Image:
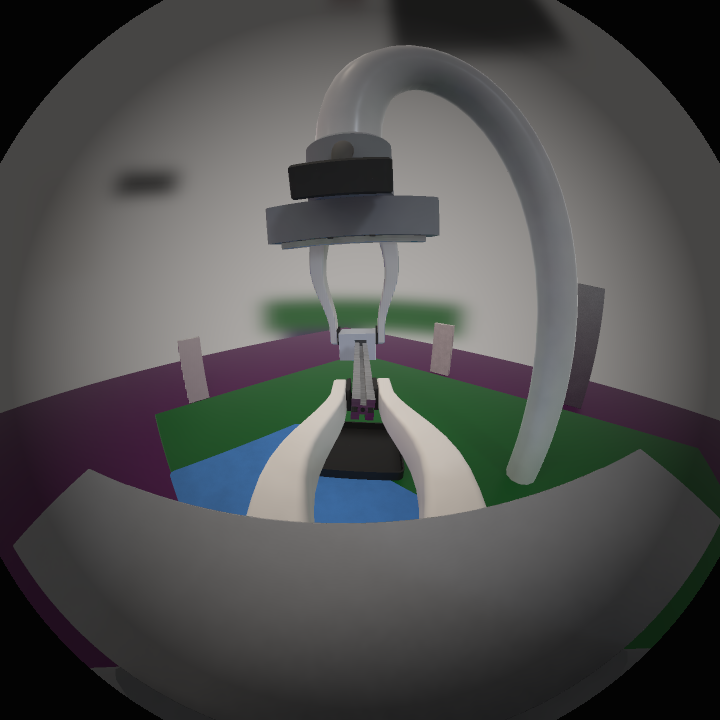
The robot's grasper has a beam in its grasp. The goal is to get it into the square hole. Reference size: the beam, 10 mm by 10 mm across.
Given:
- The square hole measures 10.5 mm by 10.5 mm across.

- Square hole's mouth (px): [360, 345]
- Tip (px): [360, 348]
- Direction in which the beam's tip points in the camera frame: [-0.01, -0.28, 0.96]
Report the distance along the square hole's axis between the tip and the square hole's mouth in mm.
Hard to tell at this size: probably 13 to 37 mm. A closer look would help.
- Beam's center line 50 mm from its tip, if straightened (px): [355, 368]
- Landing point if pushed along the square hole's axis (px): [361, 344]
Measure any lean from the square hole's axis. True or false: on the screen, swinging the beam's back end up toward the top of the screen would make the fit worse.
True
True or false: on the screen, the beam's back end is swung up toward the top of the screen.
True
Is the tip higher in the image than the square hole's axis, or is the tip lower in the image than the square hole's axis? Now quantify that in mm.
Higher, 2 mm
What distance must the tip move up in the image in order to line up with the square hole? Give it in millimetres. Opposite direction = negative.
-2
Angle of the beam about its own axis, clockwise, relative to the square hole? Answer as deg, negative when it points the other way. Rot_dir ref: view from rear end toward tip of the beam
+6.3
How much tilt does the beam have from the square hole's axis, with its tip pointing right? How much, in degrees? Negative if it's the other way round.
-4.2
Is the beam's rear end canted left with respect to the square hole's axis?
No
